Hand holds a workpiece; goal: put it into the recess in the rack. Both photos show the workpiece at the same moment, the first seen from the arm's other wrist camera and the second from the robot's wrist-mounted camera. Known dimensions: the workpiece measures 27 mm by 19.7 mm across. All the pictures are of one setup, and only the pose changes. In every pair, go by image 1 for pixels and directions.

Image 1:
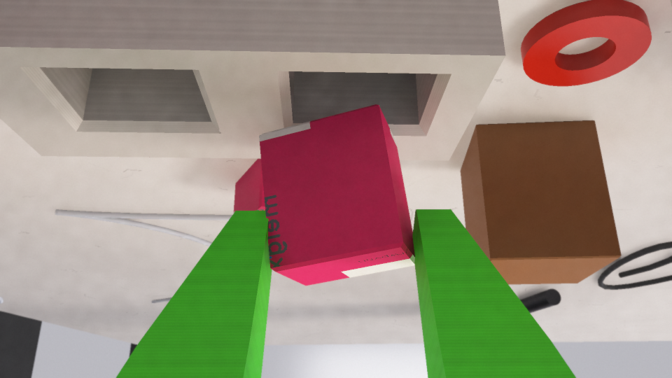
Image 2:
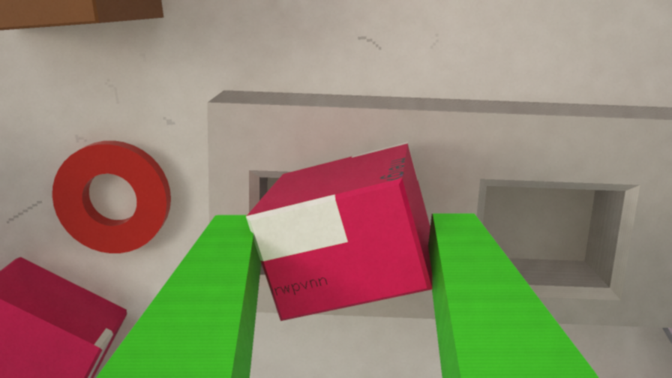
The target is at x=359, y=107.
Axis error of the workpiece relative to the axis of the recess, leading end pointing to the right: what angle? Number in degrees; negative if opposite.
-7

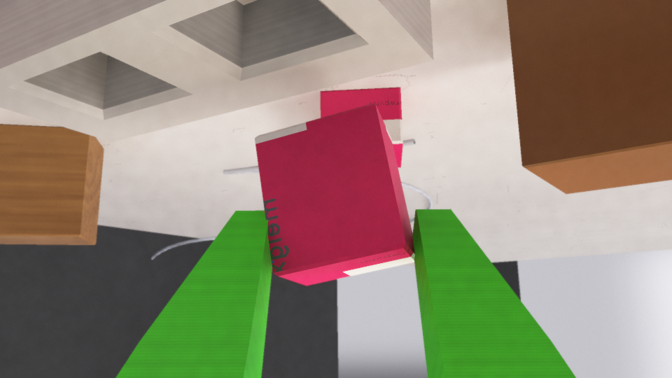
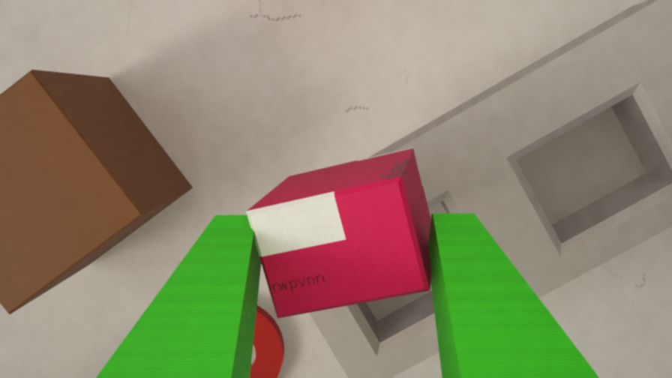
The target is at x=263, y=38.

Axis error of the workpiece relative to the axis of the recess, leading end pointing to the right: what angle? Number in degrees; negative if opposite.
-9

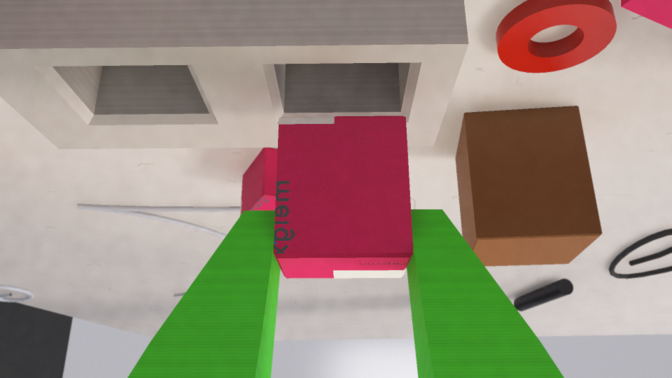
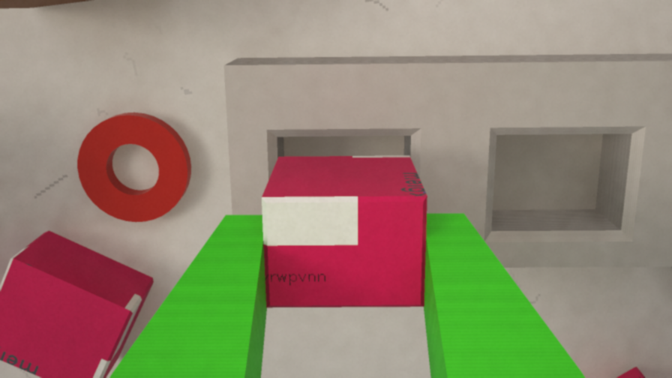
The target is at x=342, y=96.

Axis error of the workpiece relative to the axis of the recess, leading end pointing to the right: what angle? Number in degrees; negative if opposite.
0

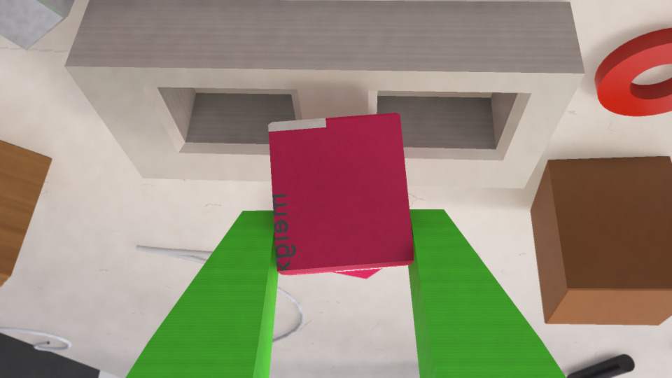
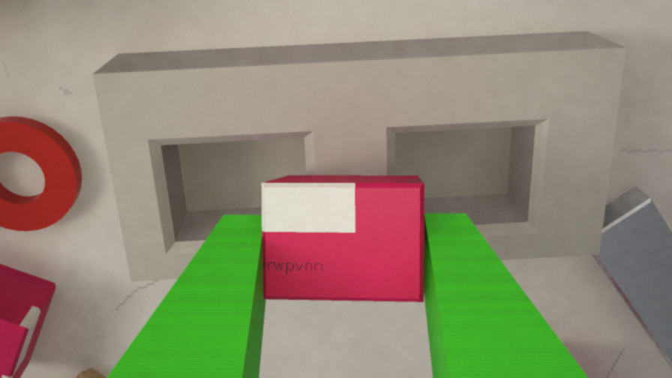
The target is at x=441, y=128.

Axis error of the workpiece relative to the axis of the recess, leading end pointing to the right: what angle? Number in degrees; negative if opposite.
-6

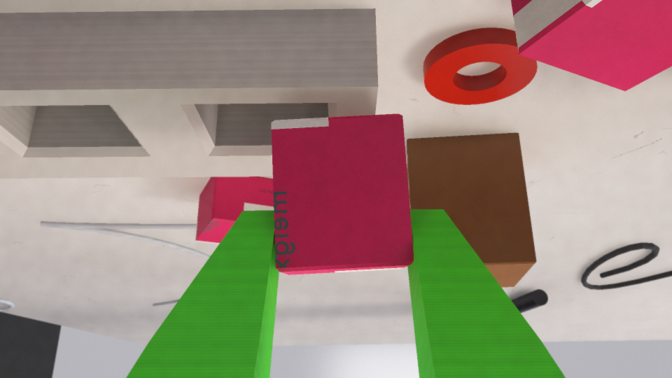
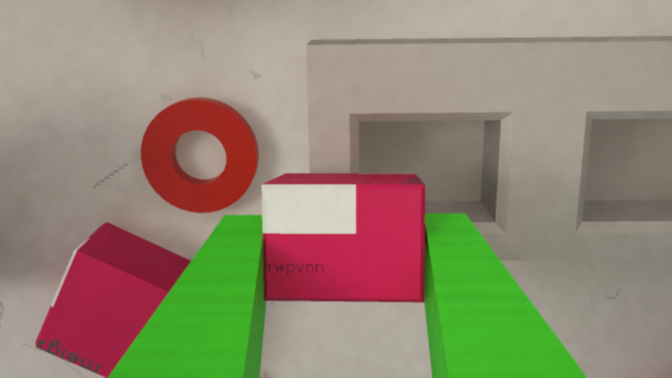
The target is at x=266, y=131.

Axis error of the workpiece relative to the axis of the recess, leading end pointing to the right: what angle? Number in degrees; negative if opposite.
-4

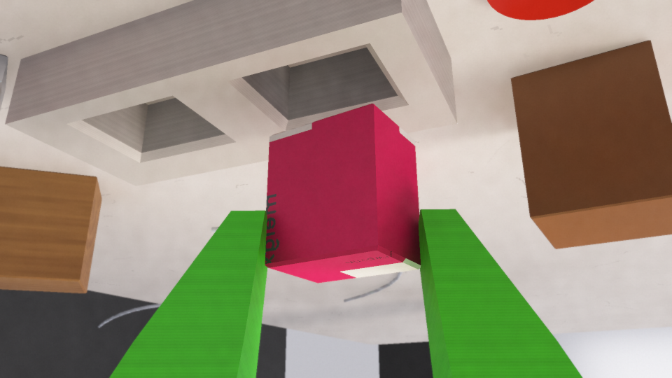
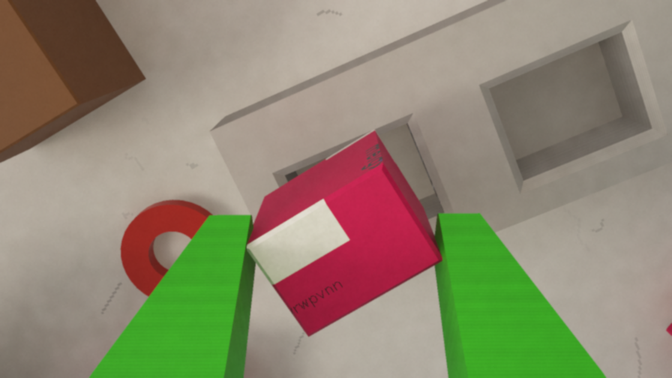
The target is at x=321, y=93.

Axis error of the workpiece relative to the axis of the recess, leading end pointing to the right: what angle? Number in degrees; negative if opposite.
0
